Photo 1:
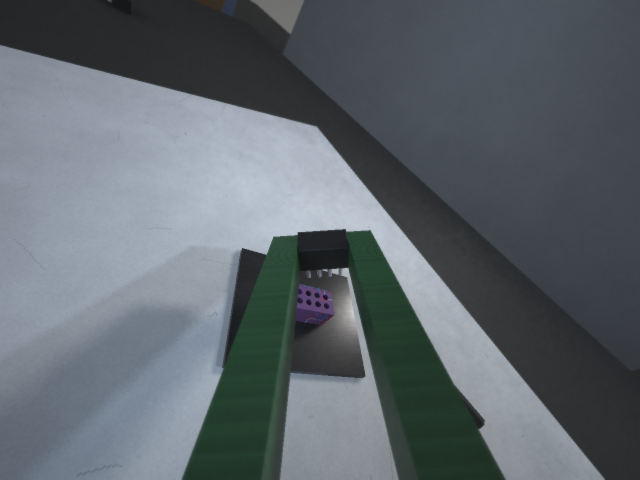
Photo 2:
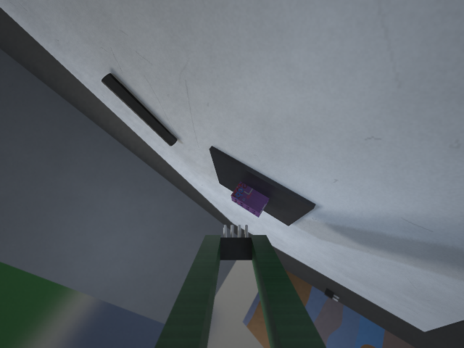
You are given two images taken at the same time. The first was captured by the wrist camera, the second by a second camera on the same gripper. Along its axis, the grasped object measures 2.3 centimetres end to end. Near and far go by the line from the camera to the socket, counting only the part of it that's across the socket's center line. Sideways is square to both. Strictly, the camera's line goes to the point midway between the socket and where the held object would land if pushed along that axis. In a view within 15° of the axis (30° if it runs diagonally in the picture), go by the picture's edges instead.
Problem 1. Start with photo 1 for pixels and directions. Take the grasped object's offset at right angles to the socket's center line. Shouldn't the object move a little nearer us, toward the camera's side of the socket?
Yes
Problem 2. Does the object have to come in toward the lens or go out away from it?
in
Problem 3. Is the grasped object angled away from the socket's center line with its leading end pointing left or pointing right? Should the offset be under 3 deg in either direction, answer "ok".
right
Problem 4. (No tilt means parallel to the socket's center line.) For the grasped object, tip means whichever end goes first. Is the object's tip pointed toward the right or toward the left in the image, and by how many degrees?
Toward the right, 25°
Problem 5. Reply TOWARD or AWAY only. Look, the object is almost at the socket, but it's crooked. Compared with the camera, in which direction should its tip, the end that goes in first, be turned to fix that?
TOWARD
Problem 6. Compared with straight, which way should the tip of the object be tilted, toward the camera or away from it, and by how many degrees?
Toward the camera, 23°
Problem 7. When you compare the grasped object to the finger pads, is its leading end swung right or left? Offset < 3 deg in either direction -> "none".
none
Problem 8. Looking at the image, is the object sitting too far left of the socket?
Yes
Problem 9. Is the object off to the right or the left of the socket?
It's off to the left.
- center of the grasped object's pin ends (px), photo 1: (324, 271)
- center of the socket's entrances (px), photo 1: (313, 298)
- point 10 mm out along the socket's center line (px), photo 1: (323, 288)
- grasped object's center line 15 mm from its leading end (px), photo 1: (323, 251)
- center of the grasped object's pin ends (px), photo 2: (235, 225)
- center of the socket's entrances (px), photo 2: (245, 206)
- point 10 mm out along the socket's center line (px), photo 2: (237, 218)
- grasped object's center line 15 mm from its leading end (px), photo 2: (235, 247)
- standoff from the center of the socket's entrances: 13.9 mm
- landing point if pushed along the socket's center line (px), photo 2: (245, 209)
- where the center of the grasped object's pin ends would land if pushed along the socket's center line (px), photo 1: (310, 285)
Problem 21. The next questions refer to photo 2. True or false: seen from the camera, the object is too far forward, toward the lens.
False
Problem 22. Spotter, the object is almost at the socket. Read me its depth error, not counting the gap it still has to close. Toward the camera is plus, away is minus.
-7.3 mm
